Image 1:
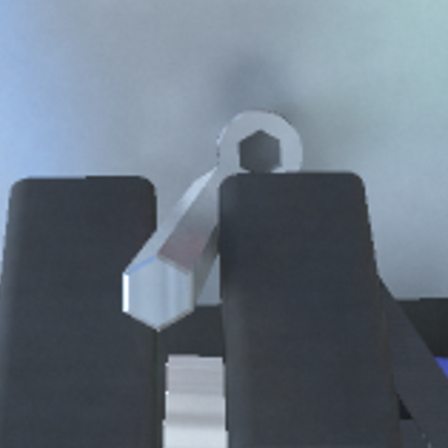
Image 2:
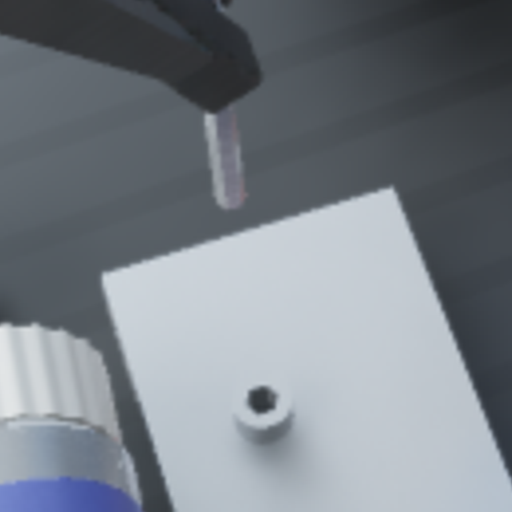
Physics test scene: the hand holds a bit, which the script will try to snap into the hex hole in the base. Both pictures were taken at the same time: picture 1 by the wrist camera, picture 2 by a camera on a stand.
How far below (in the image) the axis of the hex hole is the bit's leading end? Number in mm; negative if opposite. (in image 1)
+0.1
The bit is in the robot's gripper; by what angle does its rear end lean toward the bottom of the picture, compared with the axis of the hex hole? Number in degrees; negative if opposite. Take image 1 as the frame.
-0.2
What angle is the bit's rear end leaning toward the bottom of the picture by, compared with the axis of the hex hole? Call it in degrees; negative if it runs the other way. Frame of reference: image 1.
-0.2
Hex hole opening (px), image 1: (260,153)
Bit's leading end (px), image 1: (217,192)
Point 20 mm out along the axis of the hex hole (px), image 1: (270,171)
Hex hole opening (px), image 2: (262,400)
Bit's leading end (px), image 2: (231,199)
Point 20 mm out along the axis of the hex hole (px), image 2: (252,314)
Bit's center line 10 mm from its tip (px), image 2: (223,144)
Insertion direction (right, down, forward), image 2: [0.00, 0.67, 0.74]
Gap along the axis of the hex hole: 37.9 mm
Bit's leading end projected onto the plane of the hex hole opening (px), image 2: (251,369)
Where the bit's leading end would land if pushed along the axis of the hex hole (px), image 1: (209,155)
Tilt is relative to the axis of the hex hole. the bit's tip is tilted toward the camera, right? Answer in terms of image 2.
yes
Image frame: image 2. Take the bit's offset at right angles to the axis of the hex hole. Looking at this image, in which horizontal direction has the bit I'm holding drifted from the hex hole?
To the left.
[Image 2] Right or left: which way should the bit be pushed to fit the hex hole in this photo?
It should be pushed to the right.
